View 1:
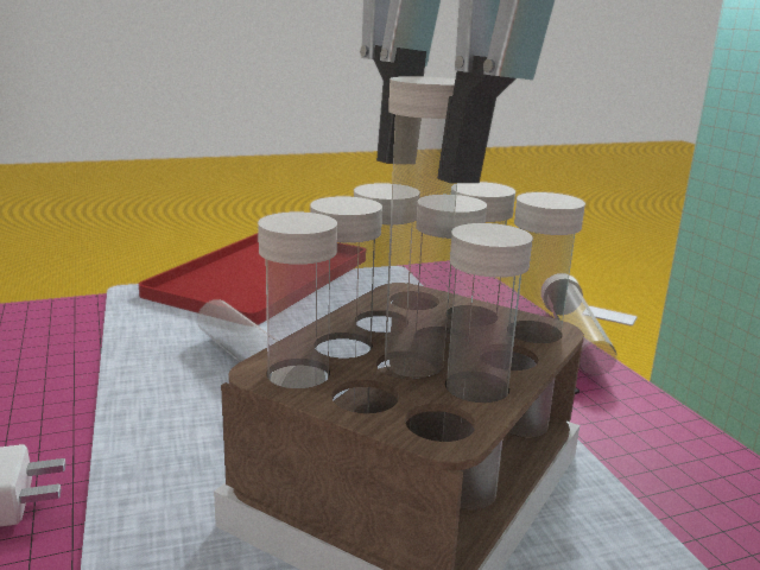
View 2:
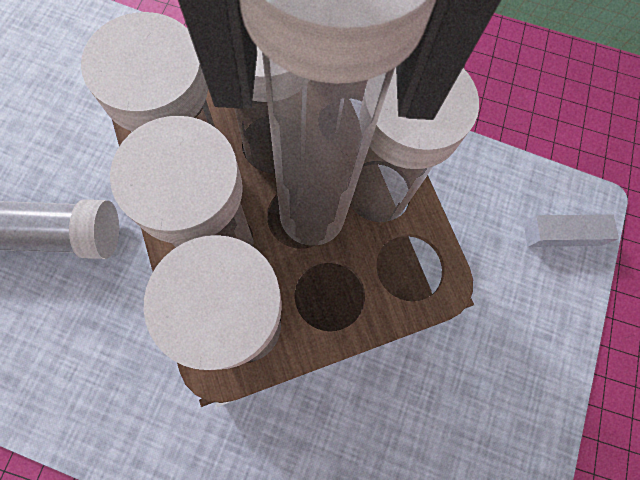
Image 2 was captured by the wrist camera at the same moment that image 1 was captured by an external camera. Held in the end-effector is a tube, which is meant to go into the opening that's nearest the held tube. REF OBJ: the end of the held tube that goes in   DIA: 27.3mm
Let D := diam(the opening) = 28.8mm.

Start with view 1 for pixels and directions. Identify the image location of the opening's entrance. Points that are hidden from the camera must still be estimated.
(406, 364)

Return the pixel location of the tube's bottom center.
(413, 365)

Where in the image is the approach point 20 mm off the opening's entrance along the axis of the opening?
(409, 325)

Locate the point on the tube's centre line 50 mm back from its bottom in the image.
(420, 263)

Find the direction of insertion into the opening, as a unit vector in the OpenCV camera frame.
[-0.04, 0.93, 0.36]

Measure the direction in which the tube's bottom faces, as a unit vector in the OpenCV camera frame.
[-0.04, 0.93, 0.36]

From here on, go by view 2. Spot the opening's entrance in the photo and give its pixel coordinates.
(300, 216)

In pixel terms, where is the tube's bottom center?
(312, 215)

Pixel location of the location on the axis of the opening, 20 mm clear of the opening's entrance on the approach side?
(301, 199)

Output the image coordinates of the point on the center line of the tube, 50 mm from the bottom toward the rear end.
(317, 163)

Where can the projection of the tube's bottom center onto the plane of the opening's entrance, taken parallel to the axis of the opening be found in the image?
(312, 216)

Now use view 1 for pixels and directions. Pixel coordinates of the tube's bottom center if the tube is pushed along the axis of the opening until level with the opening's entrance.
(413, 368)

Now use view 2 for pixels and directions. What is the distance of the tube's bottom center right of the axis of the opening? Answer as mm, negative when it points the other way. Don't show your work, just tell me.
4.9

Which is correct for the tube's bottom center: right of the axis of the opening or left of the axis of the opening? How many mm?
Right, 4.9 mm

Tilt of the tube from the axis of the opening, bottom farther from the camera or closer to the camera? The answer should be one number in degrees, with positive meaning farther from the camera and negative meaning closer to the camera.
0
